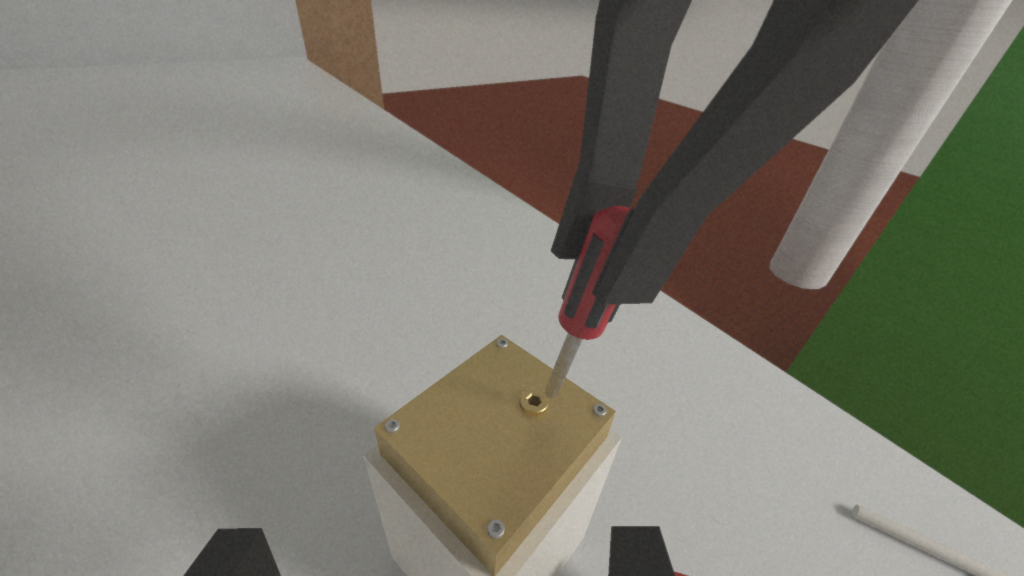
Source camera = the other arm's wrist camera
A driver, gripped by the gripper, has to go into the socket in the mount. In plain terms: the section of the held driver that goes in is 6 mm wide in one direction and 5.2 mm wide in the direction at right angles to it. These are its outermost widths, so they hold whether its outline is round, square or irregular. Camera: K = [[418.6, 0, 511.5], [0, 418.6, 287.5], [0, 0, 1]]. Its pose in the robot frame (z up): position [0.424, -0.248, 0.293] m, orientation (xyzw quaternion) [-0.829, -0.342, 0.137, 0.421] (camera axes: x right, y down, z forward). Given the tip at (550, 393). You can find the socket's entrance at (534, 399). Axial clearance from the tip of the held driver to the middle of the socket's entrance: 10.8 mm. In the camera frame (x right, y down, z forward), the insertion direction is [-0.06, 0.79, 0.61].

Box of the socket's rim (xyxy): [528, 394, 540, 404]
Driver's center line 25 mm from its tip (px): (565, 358)
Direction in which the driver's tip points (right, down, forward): [-0.17, 0.72, 0.68]
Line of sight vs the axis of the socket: 38°
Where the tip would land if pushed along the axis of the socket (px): (547, 409)
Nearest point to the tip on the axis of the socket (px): (536, 384)

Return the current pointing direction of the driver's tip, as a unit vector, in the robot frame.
[-0.15, 0.00, -0.99]

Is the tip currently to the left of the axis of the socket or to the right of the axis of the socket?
Right

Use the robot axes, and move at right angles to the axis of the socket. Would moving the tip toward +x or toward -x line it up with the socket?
-x

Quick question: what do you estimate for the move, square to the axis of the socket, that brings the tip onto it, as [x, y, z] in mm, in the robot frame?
[-7.5, -0.4, 0.0]

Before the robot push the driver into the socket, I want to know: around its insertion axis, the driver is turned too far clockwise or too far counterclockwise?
Too far clockwise

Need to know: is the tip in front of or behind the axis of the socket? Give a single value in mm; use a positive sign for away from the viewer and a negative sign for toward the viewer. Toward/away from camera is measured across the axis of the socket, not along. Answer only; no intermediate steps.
-3.6

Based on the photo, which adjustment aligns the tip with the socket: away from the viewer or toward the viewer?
Away

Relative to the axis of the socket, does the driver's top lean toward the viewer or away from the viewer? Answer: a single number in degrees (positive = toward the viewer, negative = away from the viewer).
5

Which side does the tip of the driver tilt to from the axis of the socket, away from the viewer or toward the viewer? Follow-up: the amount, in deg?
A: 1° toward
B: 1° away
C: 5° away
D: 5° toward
C

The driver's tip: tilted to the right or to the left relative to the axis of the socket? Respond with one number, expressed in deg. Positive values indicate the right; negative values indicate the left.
-7

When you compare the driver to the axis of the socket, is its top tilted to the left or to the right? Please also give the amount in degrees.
Right, 7°
